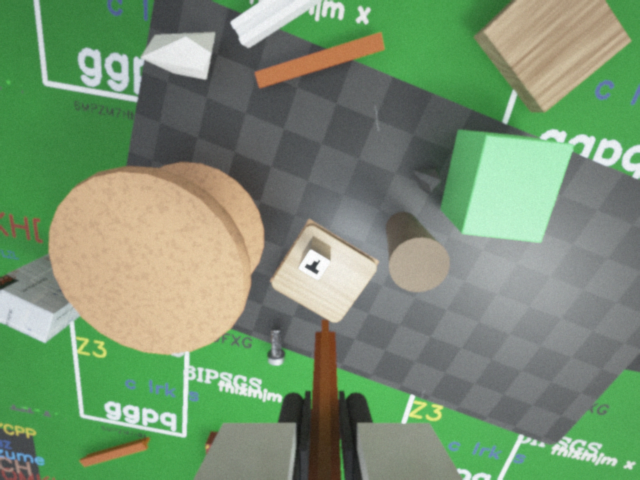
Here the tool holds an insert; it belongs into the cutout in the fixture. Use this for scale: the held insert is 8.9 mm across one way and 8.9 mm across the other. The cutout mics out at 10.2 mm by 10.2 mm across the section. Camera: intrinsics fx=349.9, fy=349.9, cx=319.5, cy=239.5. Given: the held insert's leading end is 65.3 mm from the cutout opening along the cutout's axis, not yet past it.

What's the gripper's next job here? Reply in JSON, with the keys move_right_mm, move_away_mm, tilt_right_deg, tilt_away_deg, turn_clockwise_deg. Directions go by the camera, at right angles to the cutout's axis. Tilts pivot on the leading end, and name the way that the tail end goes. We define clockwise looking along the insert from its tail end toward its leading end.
{"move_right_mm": -8.6, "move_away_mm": -4.7, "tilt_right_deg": -1, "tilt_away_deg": -2, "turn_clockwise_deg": 32}

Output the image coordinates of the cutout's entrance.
(314, 265)

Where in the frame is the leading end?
(325, 328)

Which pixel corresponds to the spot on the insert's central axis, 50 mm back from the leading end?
(324, 418)

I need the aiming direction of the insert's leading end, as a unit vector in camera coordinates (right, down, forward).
[0.02, -0.32, 0.95]

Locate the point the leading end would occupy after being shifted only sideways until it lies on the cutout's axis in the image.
(306, 317)

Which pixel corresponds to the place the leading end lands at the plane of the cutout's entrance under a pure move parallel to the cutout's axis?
(327, 273)
